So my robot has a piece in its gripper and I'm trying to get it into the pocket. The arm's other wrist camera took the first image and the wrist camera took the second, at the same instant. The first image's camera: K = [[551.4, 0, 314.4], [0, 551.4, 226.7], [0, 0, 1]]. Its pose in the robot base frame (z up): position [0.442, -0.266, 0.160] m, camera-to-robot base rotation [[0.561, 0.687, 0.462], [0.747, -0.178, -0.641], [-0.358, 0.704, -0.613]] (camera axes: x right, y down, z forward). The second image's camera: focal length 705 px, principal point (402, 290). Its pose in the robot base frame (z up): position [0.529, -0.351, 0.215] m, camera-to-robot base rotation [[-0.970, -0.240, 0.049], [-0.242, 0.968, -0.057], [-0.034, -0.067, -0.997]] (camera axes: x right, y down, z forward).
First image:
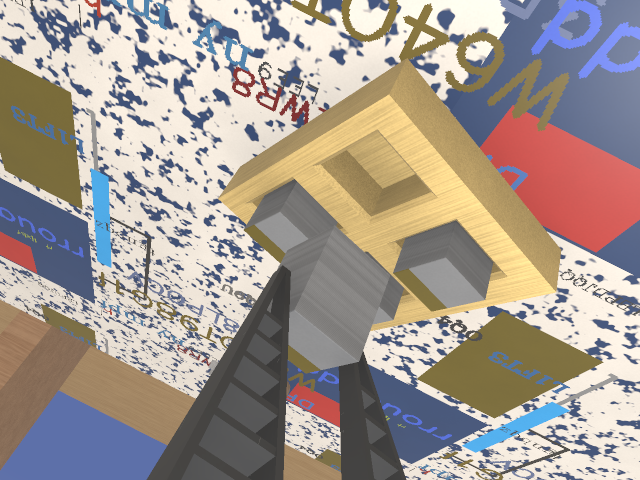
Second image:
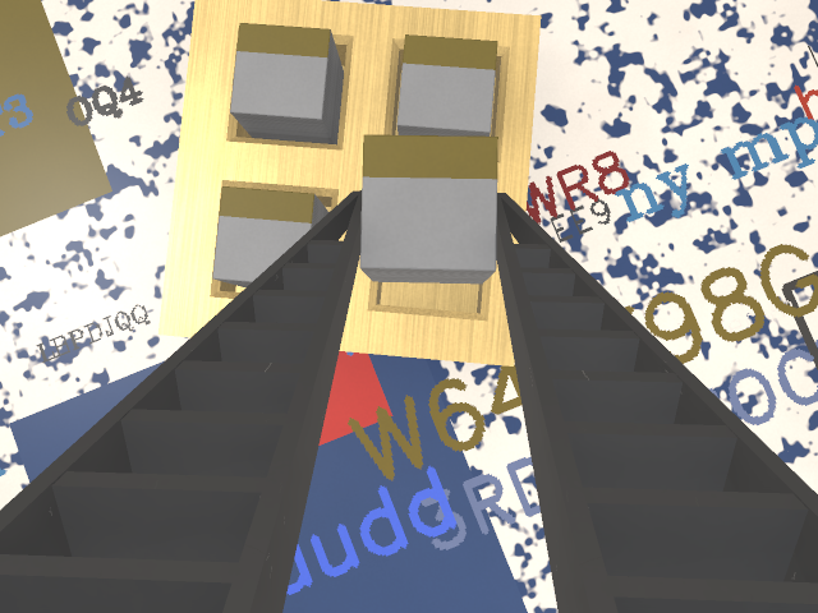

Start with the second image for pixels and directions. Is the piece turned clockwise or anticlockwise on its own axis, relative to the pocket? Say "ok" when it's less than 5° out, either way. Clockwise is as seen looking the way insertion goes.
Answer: ok

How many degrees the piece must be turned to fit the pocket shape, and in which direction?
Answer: 4° clockwise

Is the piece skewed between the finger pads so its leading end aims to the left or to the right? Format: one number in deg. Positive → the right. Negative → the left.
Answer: 0

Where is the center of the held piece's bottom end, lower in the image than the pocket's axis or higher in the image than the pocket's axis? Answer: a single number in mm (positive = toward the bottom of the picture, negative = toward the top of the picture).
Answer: -1.9
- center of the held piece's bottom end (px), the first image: (337, 261)
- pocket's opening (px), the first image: (372, 181)
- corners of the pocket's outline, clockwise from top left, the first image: (318, 168), (376, 136), (429, 195), (369, 220)
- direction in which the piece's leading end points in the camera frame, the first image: [0.36, -0.70, 0.61]
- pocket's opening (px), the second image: (432, 256)
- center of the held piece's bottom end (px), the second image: (428, 228)
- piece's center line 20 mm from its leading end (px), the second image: (428, 213)
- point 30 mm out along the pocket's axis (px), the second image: (433, 241)
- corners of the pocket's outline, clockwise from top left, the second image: (384, 200), (489, 208), (481, 313), (375, 304)
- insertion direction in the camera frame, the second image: [0.03, 0.07, 1.00]
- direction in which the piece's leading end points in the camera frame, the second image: [0.03, 0.07, 1.00]
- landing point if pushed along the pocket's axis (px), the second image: (428, 249)
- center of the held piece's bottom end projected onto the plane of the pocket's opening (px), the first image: (371, 185)

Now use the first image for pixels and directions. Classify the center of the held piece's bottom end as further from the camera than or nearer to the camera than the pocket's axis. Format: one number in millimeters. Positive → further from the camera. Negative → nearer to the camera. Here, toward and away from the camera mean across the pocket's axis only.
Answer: 2.3

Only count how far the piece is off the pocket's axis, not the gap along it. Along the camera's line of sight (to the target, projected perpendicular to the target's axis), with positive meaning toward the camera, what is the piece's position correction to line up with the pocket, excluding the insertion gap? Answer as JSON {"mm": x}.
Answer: {"mm": 2.3}

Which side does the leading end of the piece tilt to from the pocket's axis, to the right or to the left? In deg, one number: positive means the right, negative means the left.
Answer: 0

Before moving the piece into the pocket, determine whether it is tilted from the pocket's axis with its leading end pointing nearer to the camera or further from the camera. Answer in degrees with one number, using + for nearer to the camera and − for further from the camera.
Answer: 0
